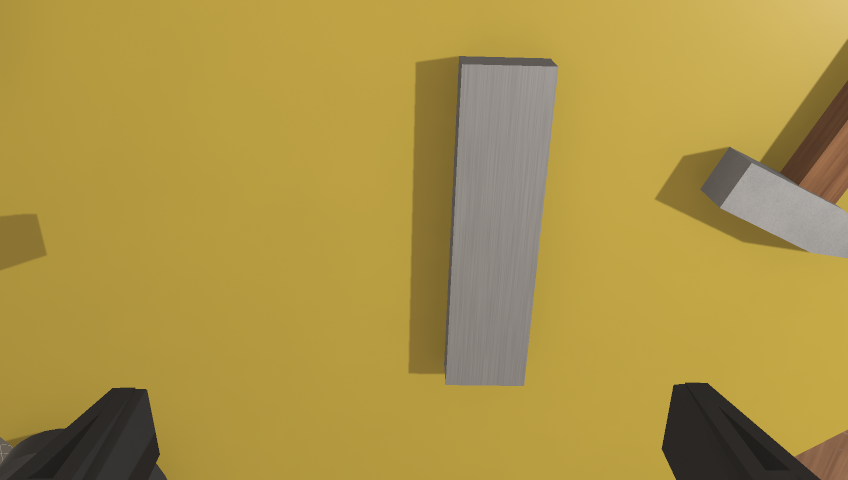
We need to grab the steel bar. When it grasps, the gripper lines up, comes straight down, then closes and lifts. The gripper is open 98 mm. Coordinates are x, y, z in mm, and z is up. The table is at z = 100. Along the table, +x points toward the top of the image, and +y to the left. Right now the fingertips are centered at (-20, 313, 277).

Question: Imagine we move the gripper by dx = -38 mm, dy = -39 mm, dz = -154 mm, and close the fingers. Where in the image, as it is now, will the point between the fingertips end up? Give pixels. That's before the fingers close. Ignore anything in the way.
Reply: (506, 248)

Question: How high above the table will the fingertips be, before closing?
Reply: 23 mm

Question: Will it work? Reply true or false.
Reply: false

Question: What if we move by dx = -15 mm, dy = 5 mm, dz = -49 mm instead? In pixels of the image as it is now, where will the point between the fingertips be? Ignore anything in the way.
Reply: (392, 344)

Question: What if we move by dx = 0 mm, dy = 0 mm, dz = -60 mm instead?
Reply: (411, 273)

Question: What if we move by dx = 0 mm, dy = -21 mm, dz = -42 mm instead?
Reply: (498, 305)

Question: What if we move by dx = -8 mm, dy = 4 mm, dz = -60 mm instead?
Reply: (398, 298)
